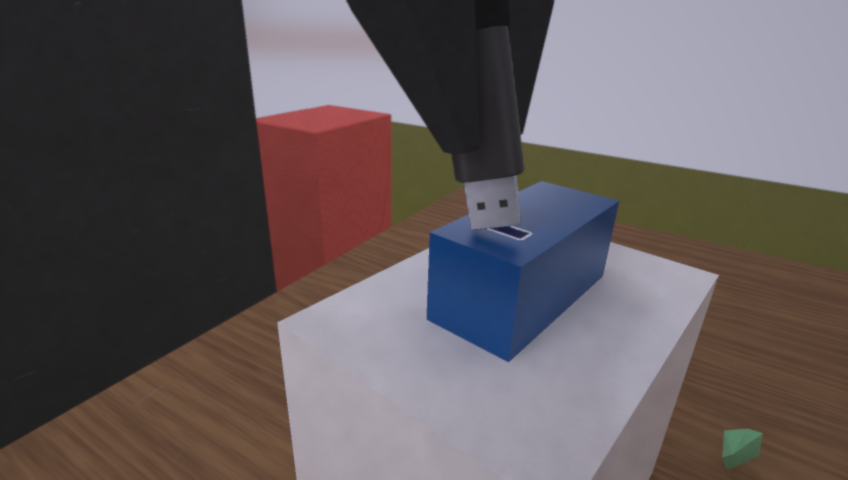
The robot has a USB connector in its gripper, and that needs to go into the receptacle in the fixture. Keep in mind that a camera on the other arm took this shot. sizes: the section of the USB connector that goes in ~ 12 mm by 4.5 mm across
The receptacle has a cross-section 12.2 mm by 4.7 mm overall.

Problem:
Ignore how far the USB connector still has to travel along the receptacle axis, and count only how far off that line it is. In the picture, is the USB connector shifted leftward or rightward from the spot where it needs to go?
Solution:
It's shifted leftward.
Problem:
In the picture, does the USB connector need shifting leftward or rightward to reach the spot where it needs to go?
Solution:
It needs shifting rightward.
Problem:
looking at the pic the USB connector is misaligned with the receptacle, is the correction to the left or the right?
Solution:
to the right
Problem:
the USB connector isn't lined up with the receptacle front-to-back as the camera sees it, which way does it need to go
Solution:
back, away from the camera
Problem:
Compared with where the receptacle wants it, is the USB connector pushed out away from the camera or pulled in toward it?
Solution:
Pulled in
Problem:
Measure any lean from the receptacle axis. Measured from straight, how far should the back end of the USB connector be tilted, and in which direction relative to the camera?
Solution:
8°, toward the camera
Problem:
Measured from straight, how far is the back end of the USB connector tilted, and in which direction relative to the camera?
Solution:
8°, away from the camera
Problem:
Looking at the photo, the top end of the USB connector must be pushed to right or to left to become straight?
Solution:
right
